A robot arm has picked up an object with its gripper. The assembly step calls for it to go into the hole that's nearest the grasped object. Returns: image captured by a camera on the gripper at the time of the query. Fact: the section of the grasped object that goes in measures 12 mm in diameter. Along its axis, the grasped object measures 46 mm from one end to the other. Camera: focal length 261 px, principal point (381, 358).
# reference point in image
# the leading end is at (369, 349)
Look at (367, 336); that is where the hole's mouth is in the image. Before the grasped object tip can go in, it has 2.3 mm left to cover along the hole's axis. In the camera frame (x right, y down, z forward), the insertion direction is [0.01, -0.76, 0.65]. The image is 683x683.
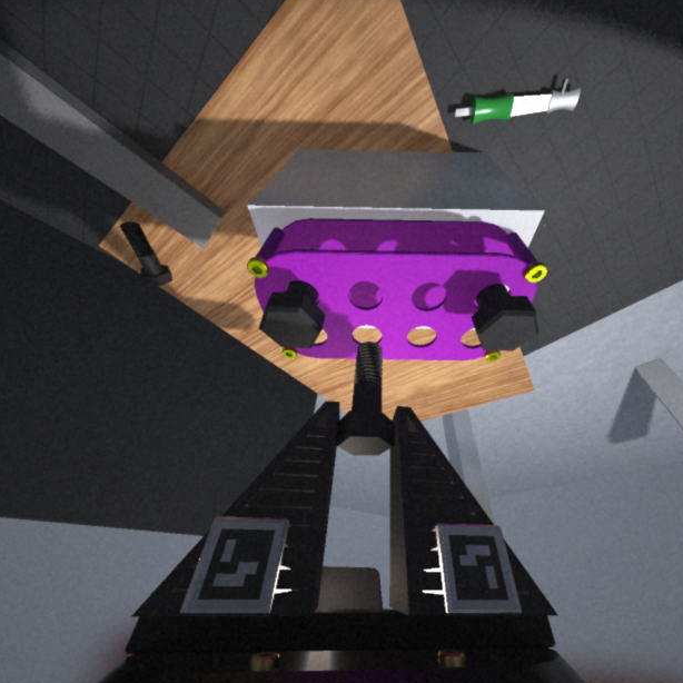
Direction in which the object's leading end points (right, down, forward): [0.01, -0.76, 0.65]
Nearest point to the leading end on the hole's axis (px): (366, 340)
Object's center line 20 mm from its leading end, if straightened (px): (367, 385)
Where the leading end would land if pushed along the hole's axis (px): (369, 346)

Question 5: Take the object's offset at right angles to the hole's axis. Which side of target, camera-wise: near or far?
Far.

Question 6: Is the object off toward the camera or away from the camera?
away from the camera
